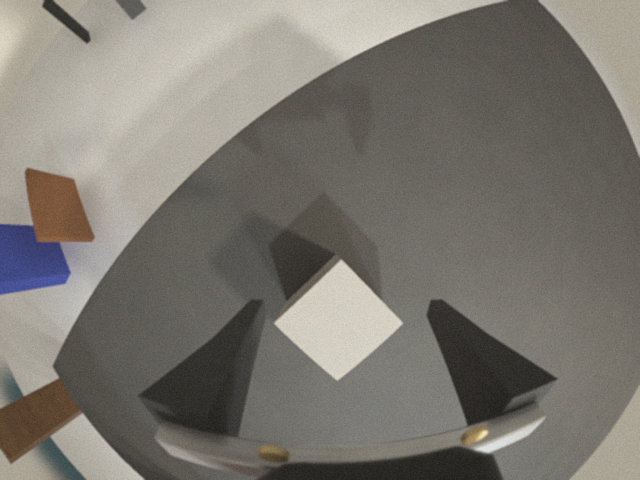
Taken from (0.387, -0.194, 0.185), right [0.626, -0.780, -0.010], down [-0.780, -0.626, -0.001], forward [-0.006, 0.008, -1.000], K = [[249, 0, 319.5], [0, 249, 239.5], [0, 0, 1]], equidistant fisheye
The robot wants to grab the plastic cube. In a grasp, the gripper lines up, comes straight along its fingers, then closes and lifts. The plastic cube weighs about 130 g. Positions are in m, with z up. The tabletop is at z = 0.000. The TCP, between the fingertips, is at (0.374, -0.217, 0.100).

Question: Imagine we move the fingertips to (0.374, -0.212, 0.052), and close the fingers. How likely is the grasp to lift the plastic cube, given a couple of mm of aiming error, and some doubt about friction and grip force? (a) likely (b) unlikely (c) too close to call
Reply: b

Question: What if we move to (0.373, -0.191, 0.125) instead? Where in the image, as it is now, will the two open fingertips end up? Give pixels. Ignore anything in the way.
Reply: (174, 270) and (396, 277)

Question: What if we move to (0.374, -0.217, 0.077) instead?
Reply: (276, 294) and (408, 294)
